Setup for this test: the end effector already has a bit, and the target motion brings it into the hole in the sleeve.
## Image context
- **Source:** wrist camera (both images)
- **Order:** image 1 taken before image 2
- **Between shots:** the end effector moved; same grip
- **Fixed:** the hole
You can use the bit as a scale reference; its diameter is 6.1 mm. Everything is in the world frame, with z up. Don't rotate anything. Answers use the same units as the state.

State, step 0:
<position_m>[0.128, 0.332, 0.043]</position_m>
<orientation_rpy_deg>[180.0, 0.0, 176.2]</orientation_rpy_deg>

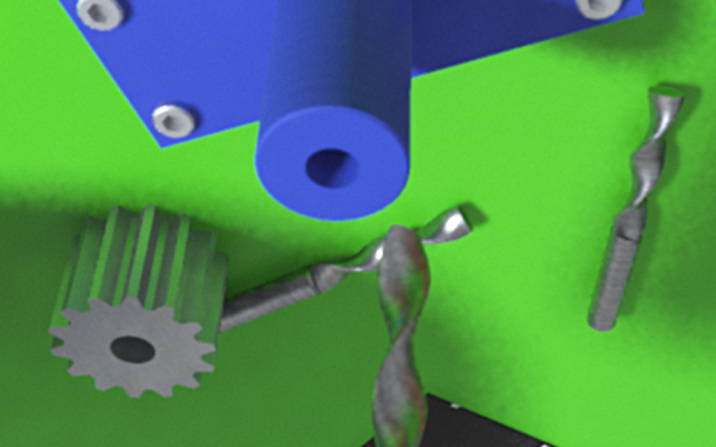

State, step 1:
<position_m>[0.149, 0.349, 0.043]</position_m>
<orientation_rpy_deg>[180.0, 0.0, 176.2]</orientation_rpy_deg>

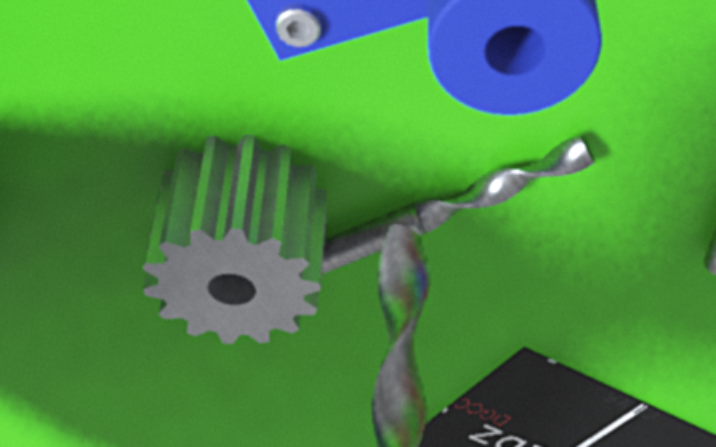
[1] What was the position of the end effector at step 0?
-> [0.128, 0.332, 0.043]
